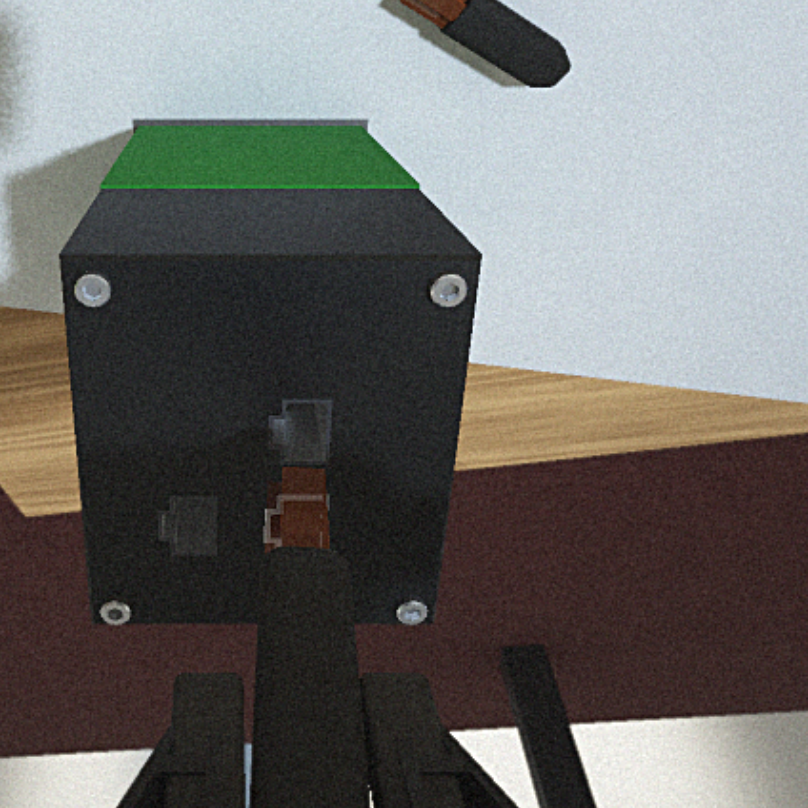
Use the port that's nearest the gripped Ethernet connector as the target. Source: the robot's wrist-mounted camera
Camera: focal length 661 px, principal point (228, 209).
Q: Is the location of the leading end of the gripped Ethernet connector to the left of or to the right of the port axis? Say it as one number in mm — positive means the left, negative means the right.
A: 2.2

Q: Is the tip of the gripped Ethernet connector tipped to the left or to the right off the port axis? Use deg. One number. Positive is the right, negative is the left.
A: 6

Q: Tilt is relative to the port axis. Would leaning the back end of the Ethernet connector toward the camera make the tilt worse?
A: No

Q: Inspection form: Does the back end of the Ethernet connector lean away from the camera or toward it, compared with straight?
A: The back end leans 4° away from the camera.

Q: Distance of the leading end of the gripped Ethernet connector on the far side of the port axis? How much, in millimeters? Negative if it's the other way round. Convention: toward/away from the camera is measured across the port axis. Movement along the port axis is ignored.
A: 1.9

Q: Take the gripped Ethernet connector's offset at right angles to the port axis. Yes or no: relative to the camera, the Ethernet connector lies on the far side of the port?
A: Yes

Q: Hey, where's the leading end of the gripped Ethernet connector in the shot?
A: (302, 494)

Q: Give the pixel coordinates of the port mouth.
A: (305, 432)

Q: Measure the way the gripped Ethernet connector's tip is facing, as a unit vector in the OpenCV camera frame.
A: [0.09, -0.40, 0.91]

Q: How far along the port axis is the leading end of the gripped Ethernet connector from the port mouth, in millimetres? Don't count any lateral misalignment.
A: 12.6 mm

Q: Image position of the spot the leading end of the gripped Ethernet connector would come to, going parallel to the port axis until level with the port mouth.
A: (294, 443)
